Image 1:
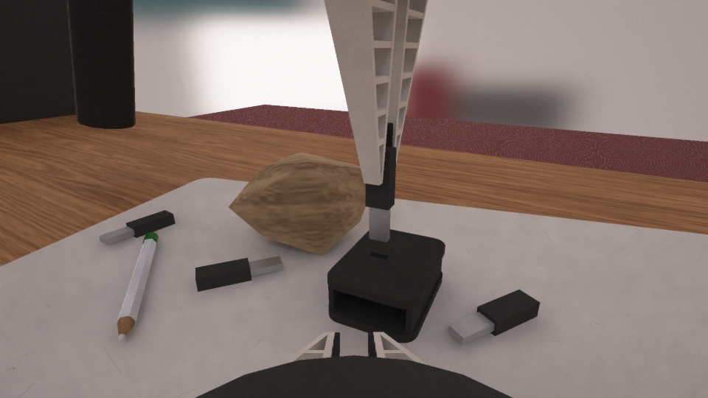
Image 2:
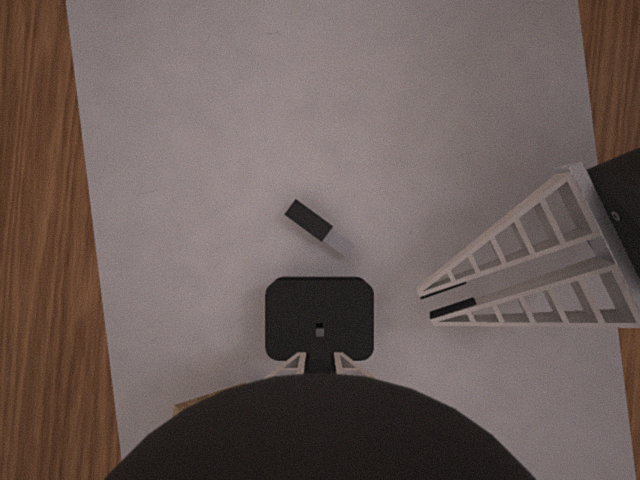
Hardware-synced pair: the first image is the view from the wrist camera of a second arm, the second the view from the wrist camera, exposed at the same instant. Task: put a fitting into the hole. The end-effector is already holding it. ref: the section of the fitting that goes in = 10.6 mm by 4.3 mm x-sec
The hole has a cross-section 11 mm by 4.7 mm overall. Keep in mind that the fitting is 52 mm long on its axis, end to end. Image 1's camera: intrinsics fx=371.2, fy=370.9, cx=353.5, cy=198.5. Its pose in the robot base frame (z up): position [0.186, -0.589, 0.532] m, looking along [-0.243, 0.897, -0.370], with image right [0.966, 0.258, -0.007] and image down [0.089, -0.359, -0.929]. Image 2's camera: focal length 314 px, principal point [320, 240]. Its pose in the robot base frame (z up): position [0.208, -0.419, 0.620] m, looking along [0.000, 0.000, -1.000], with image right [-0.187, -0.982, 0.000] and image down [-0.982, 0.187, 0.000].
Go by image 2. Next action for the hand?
It's lined up and straight, so push it straight in.
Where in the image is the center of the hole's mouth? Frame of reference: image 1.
[378, 255]
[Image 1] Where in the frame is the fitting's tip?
[379, 239]
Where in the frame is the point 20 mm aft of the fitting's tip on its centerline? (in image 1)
[379, 205]
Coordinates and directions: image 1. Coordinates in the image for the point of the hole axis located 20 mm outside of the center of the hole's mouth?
[379, 223]
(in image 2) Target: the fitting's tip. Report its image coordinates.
[319, 337]
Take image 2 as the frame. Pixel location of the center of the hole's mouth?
[319, 332]
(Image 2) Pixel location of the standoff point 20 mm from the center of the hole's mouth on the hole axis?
[319, 342]
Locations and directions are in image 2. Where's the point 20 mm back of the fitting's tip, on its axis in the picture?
[319, 349]
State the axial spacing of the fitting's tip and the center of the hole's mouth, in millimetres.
10 mm
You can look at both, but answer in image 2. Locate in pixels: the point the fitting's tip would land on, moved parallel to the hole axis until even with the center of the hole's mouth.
[319, 332]
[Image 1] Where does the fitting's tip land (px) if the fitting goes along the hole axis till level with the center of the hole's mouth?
[378, 255]
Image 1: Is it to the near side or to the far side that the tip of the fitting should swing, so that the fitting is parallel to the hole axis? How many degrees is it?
0°
